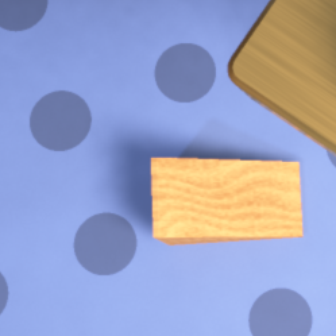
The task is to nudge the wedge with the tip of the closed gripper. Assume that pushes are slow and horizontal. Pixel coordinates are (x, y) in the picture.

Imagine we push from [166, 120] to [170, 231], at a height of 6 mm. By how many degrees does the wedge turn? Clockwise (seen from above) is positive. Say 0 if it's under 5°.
-49
